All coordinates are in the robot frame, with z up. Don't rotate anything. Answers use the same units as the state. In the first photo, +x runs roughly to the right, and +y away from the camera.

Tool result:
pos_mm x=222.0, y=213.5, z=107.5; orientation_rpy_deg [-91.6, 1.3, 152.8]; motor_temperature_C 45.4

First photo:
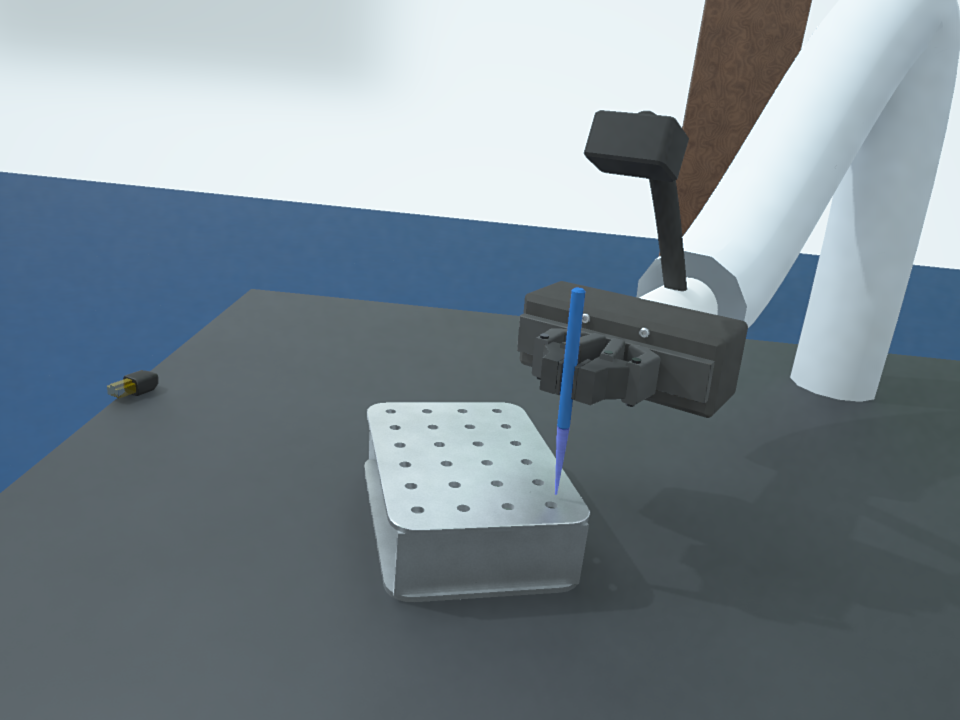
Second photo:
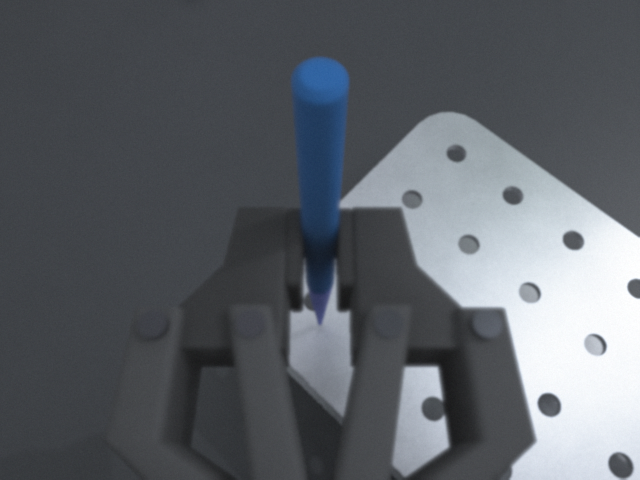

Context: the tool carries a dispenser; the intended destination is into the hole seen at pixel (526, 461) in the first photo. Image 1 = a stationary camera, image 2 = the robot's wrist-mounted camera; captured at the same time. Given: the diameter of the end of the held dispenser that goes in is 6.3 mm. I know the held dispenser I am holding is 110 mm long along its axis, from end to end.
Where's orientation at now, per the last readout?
[-91.6, 1.3, 152.8]

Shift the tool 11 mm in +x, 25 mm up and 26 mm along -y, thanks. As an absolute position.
x=233.0, y=187.5, z=132.5

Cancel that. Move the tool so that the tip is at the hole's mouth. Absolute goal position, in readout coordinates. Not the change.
x=204.8, y=249.2, z=105.1
